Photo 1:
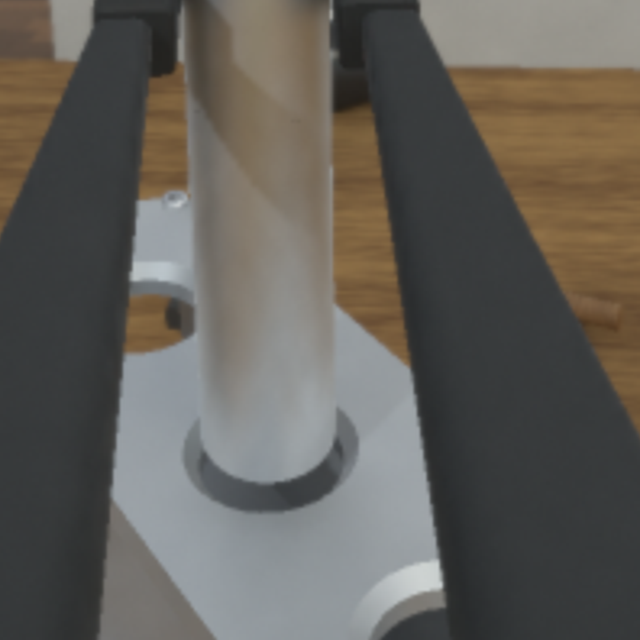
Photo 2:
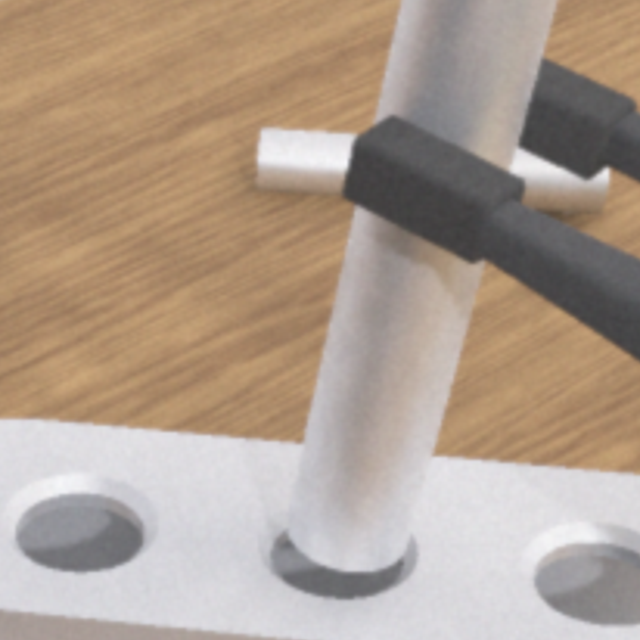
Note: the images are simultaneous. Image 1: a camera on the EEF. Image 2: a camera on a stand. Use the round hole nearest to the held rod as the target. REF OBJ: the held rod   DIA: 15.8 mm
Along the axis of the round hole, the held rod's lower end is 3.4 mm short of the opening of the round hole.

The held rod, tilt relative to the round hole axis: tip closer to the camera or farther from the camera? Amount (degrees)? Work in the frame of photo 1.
Farther, 6°
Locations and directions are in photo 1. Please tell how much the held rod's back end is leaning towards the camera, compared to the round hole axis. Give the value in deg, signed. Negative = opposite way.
6
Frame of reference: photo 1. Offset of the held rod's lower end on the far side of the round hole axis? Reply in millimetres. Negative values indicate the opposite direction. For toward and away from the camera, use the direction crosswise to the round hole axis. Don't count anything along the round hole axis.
-1.2
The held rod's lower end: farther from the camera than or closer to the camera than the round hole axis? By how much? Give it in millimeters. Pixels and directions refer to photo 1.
Closer, 1.2 mm
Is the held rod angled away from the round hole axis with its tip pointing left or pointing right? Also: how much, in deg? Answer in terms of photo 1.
Left, 2°
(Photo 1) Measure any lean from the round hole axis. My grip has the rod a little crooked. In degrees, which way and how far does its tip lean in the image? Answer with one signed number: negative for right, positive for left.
2°
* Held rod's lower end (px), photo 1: (268, 427)
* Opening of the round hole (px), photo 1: (270, 446)
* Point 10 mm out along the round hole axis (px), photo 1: (266, 370)
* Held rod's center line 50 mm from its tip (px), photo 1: (257, 45)
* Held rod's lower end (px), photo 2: (347, 530)
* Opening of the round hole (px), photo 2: (337, 547)
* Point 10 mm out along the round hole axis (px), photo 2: (344, 485)
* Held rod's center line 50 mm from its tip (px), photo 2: (429, 198)
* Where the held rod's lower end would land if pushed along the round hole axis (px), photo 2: (344, 551)
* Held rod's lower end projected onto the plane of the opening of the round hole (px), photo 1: (269, 454)
